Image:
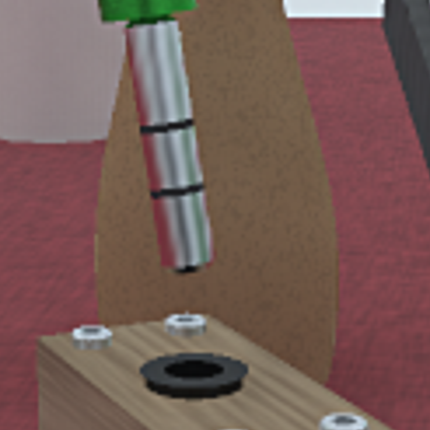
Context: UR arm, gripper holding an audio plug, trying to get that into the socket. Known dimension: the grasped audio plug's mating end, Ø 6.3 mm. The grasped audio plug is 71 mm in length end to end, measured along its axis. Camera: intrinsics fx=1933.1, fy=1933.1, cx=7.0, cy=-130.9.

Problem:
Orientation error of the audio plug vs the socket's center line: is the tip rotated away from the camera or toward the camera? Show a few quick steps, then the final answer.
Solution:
If it were straight, the audio plug would be seen about 75° from end-on
It's seen about 81° from end-on
Its top leans 81 - 75 = 6° away from the camera, so its tip points toward the camera
Answer: toward
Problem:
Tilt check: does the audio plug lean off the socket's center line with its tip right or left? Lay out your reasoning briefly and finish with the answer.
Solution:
Tip at (189, 270)
20 mm back along its center line: (162, 100)
If it were straight, that would be at (184, 100)
The difference has a component of 22.3 px left
At about 8.58 px/mm, that's 22.3 / 8.58 = 2.6 mm
Its top leans asin(2.6 / 20) = 7° that way, so its tip points right
Answer: right
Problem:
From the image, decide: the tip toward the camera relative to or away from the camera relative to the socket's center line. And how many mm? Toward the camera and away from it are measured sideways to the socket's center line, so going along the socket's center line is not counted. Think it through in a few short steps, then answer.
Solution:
Tip at (189, 270), socket at (193, 369)
Gap along the axis ≈ 11.9 mm
Pushed straight in, it lands at (192, 370)
Its miss has a component of 0.2 px toward the camera
Scale that way ≈ 2.69 px/mm
Offset = 0.2 / 2.69 = 0.1 mm
Answer: 0.1 mm toward
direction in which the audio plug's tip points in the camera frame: [0.15, 0.99, -0.07]
